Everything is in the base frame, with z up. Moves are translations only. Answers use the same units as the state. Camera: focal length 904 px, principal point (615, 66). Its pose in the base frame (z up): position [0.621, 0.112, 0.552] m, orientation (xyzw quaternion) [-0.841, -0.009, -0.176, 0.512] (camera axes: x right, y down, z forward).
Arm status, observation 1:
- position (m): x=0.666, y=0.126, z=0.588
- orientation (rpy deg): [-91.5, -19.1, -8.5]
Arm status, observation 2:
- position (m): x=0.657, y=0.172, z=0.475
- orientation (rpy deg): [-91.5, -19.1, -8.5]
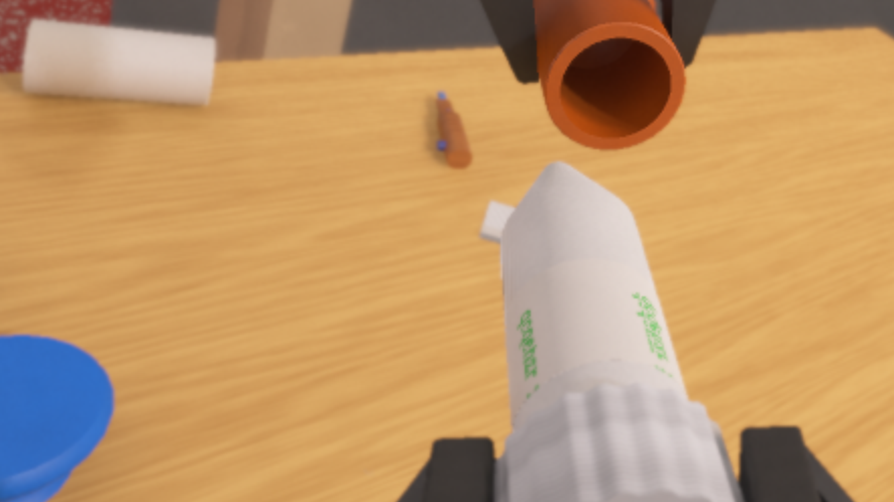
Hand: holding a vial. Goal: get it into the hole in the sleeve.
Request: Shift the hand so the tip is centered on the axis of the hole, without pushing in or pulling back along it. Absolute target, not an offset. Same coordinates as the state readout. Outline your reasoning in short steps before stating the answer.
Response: Now at x=0.657, y=0.172, z=0.475
Move by x=0.013, y=0.000, z=0.005
x: 0.657 + 0.013 = 0.670
y: 0.172 + 0.000 = 0.172
z: 0.475 + 0.005 = 0.480
Final answer: x=0.670, y=0.172, z=0.480
